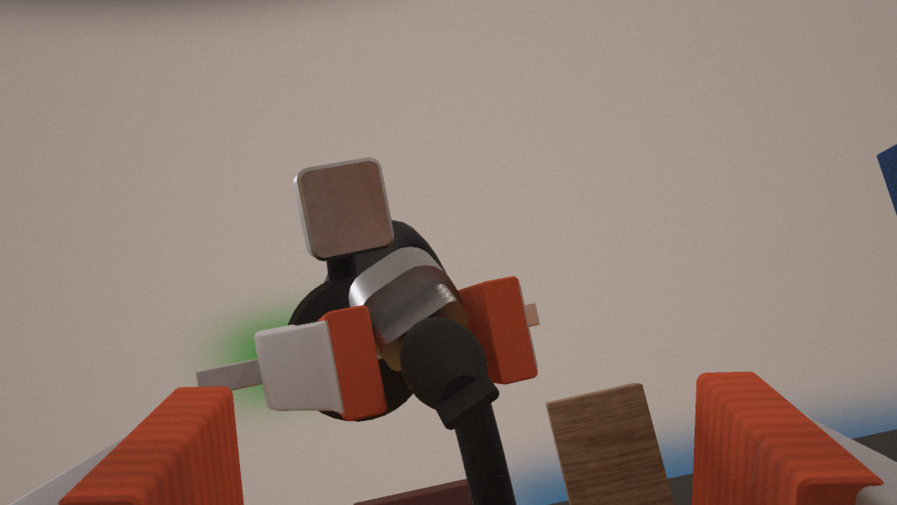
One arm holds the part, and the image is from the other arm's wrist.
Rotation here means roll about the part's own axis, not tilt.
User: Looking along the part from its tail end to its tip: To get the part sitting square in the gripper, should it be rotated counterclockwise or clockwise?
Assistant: counterclockwise
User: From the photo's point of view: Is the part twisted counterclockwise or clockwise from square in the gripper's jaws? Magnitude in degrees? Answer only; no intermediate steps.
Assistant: counterclockwise, 26 degrees
